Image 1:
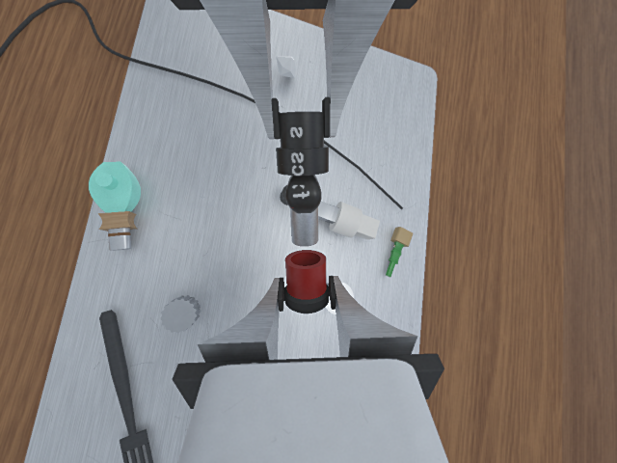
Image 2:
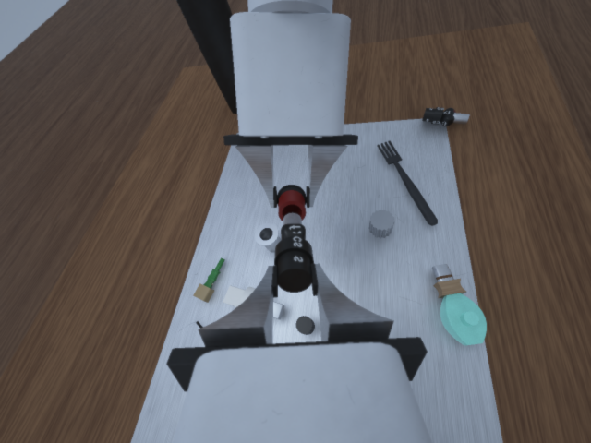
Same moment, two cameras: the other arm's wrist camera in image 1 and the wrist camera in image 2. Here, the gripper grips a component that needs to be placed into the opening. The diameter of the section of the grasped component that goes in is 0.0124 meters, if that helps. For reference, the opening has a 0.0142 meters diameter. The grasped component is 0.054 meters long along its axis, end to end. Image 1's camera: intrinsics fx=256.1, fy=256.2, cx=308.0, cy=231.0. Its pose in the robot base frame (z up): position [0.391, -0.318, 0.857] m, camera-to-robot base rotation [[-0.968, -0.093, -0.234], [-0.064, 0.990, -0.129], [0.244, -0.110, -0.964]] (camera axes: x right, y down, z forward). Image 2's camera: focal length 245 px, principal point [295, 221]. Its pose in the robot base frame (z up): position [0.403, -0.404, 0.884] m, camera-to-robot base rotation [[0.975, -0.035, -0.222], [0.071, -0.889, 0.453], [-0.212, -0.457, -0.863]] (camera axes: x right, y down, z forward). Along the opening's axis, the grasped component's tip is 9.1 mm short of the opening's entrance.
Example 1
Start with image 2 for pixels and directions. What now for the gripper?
It's lined up and straight, so push it straight in.
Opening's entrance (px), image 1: [305, 258]
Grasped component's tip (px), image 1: [305, 241]
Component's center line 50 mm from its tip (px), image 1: [301, 123]
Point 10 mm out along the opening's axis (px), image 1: [305, 239]
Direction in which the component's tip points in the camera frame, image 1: [0.02, 0.93, 0.37]
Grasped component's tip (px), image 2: [292, 220]
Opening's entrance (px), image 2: [292, 213]
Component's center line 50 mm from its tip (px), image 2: [294, 275]
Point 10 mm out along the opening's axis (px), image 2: [292, 221]
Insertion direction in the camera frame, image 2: [-0.03, -0.56, 0.83]
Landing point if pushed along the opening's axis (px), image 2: [292, 213]
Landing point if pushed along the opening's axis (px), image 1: [305, 258]
